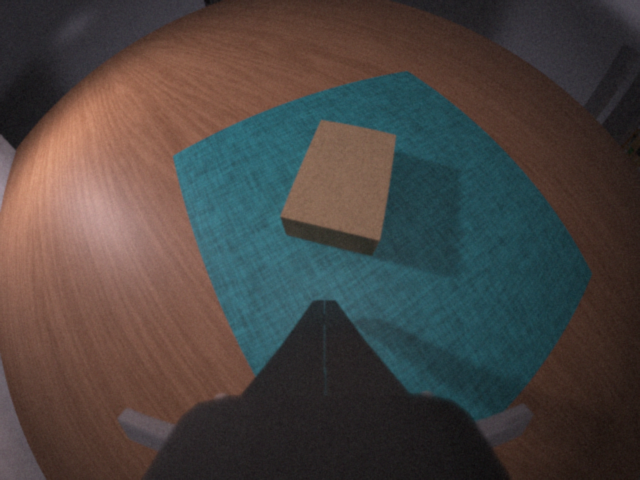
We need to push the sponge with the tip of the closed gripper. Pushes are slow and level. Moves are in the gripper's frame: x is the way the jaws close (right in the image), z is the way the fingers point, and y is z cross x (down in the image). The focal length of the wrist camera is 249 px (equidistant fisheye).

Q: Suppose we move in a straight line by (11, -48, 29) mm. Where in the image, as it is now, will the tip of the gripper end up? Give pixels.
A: (339, 217)

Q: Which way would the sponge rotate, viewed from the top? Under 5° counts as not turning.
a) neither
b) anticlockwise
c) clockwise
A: a
